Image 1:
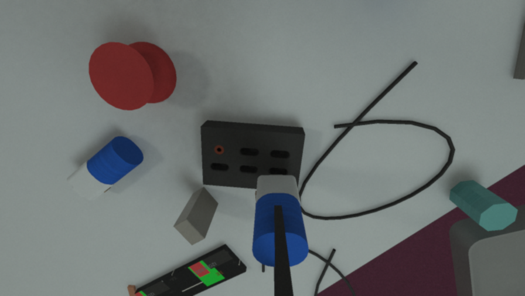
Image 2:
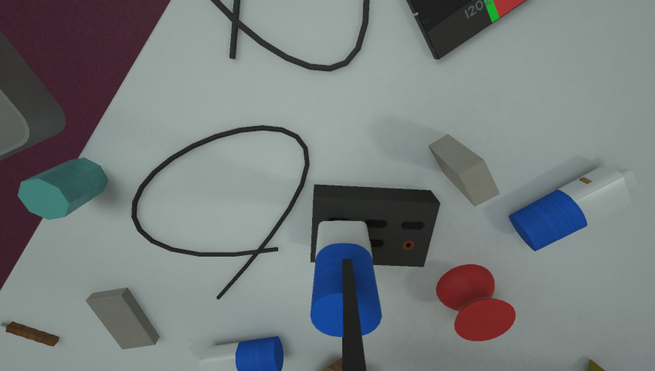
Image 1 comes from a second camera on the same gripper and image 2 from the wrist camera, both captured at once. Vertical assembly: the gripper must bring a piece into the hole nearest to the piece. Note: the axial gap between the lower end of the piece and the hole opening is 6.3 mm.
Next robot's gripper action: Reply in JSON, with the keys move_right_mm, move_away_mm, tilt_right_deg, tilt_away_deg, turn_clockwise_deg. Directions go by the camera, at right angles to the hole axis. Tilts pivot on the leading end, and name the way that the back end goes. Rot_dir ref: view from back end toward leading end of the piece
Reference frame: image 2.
{"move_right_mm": -2.2, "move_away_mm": 2.6, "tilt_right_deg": 2, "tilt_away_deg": 2, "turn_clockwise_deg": 4}

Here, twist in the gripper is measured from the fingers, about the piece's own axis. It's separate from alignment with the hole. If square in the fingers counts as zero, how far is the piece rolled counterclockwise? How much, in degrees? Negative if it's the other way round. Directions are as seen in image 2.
0
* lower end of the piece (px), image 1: [276, 177]
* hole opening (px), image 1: [278, 172]
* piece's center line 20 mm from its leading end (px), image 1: [276, 189]
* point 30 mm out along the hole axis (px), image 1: [278, 188]
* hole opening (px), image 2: [339, 222]
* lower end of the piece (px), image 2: [342, 224]
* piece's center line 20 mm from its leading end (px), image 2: [342, 239]
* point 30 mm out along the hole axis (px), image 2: [341, 246]
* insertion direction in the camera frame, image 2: [-0.01, -0.43, 0.90]
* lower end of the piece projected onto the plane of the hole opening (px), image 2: [341, 219]
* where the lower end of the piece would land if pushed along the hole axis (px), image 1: [276, 174]
